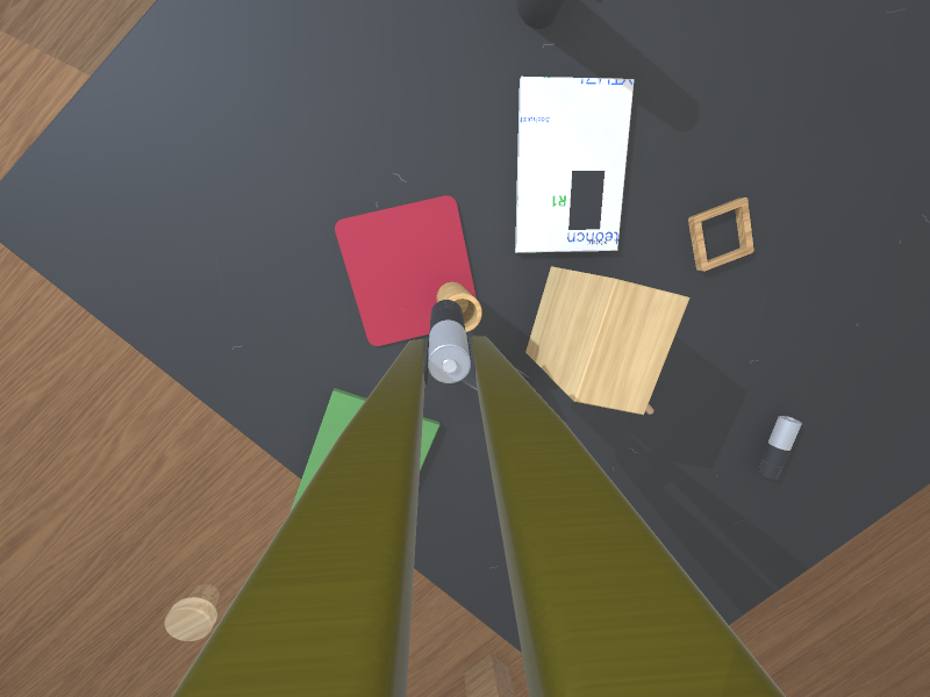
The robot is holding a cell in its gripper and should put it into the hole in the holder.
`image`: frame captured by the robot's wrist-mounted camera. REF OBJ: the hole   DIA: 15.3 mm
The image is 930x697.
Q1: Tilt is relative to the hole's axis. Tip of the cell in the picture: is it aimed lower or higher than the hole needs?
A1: higher
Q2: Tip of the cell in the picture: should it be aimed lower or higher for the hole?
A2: lower
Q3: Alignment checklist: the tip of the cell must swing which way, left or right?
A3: left
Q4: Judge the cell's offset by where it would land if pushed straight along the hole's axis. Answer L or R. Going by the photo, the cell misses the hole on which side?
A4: L
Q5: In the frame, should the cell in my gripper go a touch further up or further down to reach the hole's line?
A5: down
